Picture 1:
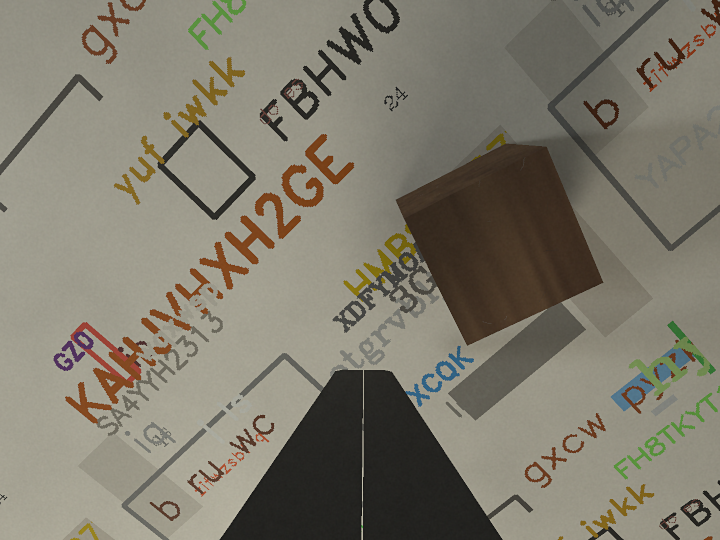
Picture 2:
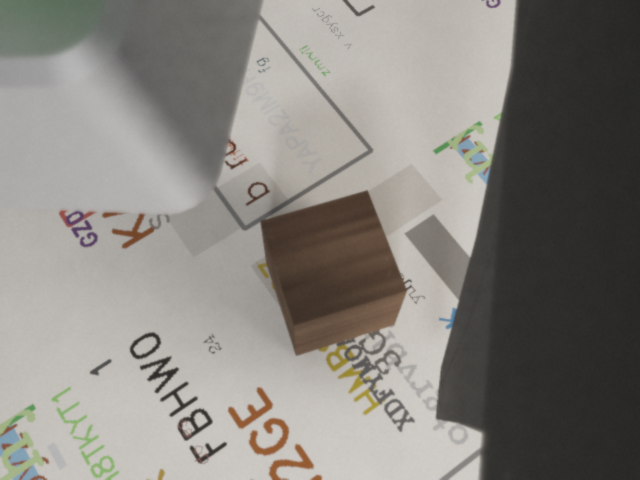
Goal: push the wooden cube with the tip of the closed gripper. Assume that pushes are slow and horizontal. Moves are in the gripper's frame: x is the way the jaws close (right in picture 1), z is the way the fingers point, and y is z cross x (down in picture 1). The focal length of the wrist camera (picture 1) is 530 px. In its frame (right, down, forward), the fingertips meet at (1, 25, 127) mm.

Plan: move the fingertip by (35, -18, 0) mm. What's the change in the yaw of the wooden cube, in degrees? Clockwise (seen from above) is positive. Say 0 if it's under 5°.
-29
